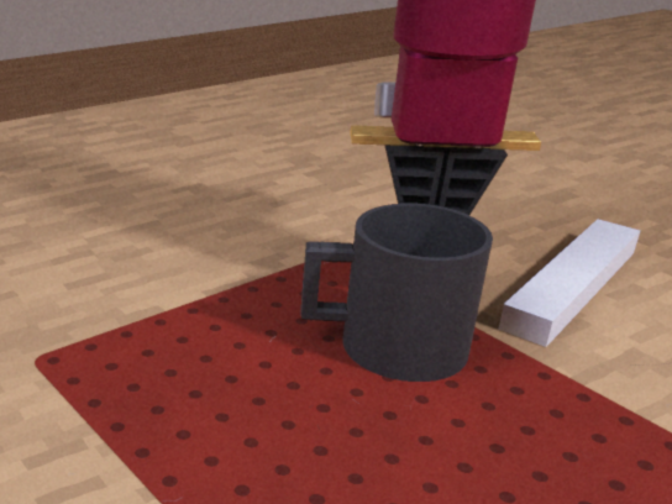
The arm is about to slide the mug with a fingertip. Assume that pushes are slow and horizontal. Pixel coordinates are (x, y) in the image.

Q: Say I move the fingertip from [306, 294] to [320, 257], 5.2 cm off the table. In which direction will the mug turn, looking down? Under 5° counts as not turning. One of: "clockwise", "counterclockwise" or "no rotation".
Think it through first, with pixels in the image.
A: In the image, it goes mostly up.
The center of mass is at [402, 298]. Projected to the push's height, it's at [406, 272].
The push's line passes left of the center of mass.
Pushing up, left of the center of mass, turns it clockwise.
Answer: clockwise
